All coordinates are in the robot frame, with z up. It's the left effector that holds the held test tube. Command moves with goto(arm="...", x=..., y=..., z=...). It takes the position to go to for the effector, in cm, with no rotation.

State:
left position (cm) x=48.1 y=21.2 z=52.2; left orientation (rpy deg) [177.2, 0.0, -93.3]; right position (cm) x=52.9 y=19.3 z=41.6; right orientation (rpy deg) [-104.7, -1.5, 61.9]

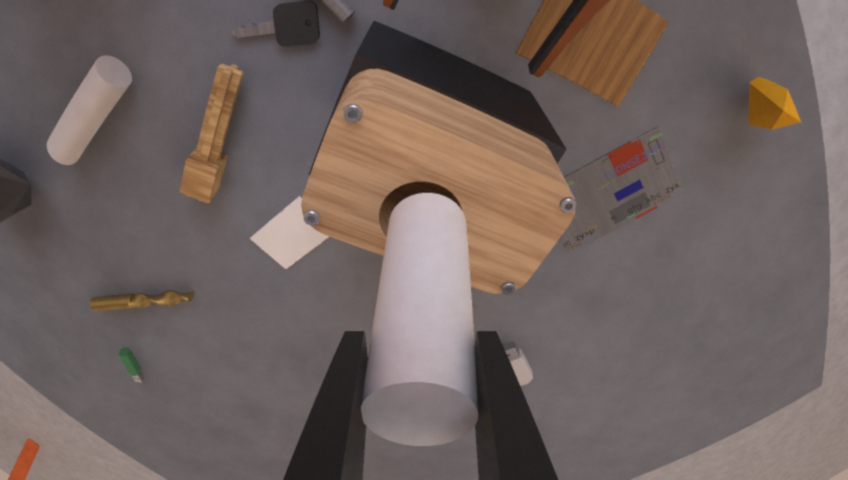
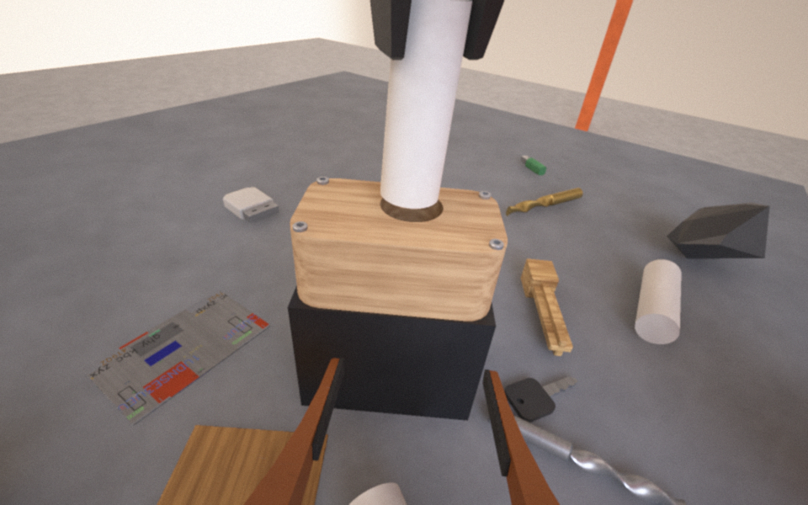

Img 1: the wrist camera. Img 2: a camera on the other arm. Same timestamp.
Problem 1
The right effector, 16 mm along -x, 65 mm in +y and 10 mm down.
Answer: goto(arm="right", x=51.3, y=25.8, z=40.6)
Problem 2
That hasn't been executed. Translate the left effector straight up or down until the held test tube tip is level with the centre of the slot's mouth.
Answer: goto(arm="left", x=48.1, y=21.2, z=51.6)
